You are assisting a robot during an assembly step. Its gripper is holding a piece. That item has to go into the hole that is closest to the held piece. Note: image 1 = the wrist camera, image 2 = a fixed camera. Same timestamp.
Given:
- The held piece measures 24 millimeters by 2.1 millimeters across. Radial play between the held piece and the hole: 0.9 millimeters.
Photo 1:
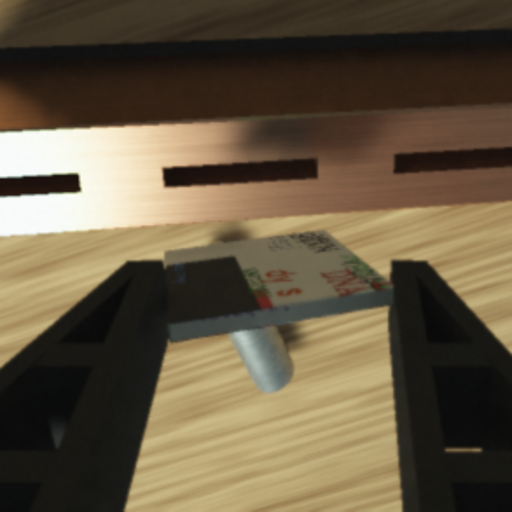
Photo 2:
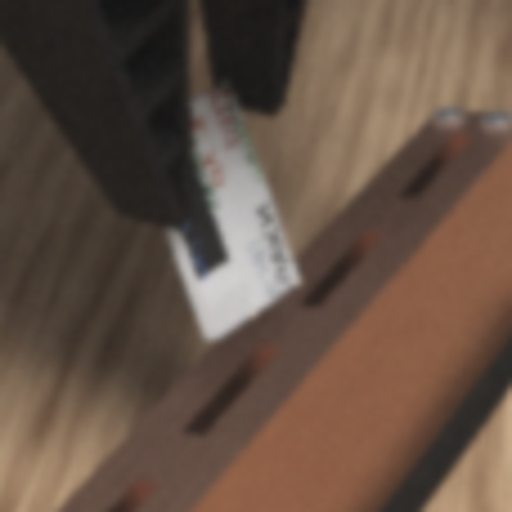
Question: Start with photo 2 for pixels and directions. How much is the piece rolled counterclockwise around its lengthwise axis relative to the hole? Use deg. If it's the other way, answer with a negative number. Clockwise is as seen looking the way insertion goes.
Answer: 0
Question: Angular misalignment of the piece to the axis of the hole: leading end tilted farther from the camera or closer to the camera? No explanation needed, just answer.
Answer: Closer
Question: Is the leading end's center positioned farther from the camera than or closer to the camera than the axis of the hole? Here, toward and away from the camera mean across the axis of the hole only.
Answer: Closer
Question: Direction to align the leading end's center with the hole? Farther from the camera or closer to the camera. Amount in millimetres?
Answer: 2.1 mm farther
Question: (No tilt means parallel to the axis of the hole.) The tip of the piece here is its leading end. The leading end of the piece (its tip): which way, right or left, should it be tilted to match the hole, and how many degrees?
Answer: Left, 11°
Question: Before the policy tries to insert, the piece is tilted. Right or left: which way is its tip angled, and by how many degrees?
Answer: Right, 11 degrees
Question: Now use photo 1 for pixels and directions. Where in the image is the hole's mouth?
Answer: [241, 173]
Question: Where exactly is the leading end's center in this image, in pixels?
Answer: [246, 246]
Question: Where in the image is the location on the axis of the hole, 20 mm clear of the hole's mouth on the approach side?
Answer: [238, 237]
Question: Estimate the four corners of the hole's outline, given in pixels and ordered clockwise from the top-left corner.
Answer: [161, 167], [317, 158], [318, 178], [163, 188]
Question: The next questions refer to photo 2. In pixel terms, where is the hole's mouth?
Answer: [232, 389]
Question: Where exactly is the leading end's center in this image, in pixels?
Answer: [254, 311]
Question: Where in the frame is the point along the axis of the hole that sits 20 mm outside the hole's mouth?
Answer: [215, 274]
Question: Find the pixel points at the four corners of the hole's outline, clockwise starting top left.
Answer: [260, 345], [282, 348], [203, 436], [180, 432]
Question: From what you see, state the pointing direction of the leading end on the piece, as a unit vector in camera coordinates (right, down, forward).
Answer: [0.34, 0.90, 0.26]
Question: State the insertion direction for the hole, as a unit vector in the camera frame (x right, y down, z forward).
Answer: [0.14, 0.81, 0.56]
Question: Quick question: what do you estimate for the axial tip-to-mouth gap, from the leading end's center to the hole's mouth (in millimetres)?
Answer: 14.1
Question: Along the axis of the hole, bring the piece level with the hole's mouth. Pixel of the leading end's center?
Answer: [265, 391]
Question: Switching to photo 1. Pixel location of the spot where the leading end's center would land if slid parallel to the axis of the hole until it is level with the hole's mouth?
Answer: [247, 200]
